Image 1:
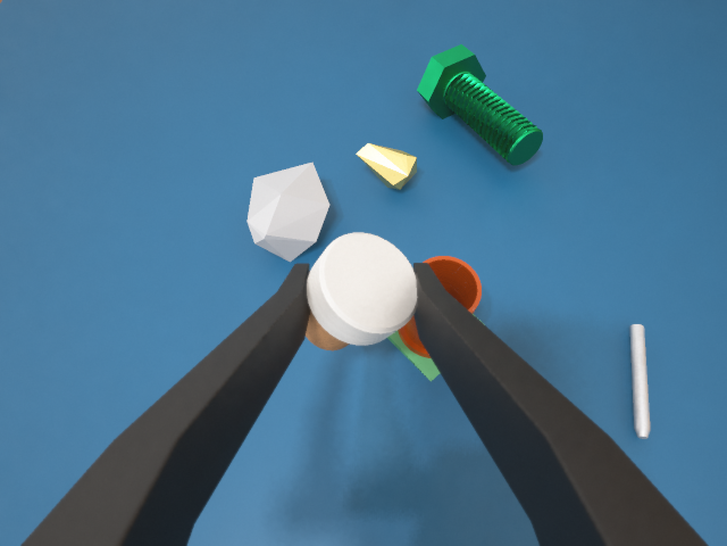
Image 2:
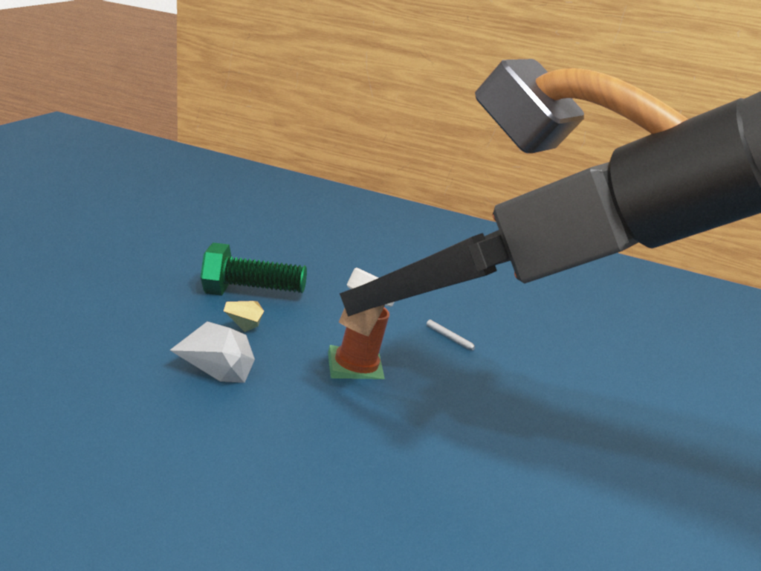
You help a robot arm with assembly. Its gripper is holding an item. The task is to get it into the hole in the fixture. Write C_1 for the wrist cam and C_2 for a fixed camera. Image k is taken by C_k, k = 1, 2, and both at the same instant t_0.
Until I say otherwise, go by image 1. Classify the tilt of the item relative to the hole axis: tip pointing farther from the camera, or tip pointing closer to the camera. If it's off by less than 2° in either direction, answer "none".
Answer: closer
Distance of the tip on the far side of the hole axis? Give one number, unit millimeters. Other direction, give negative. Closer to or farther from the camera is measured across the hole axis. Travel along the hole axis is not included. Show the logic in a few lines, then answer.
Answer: Image 1: tip at (328, 321), hole at (446, 287)
Image 2: tip at (353, 329), hole at (370, 310)
Let g be the gap along the axis, d the offset away from image 1's camera, and s the offset to the right in image 1
s ≈ -35.4 mm
In image 1 it looks -22.6 mm out along the axis: 0.44 g + 0.87 d + 0.23 s = -22.6
In image 2 it looks -12.7 mm out along the axis: 0.91 g + 0.25 d + 0.33 s = -12.7
Solving: g = 4.0 mm, d = -18.6 mm
Answer: -18.6
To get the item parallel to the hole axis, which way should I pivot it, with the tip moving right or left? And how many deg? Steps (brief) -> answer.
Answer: Tip at (328, 321)
30 mm back along its center line: (370, 281)
If it were straight, that would be at (321, 279)
The difference has a component of 47.5 px right
At about 3.93 px/mm, that's 47.5 / 3.93 = 12.1 mm
Its back end leans asin(12.1 / 30) = 24° that way, so its tip points left
Answer: right, 24°
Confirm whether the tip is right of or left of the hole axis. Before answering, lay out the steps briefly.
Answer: Tip at (328, 321), hole at (446, 287)
Gap along the axis ≈ 4.0 mm
Pushed straight in, it lands at (329, 325)
Its miss has a component of 110.1 px left
Scale that way ≈ 3.11 px/mm
Offset = 110.1 / 3.11 = 35.4 mm
Answer: left
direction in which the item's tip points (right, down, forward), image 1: [-0.41, 0.42, 0.81]
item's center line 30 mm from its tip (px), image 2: (376, 280)
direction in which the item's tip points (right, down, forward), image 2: [-0.43, 0.90, 0.01]
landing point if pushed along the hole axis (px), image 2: (352, 335)
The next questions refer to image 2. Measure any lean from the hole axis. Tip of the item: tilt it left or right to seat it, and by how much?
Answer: Right by 10°
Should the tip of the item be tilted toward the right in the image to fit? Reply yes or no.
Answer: yes
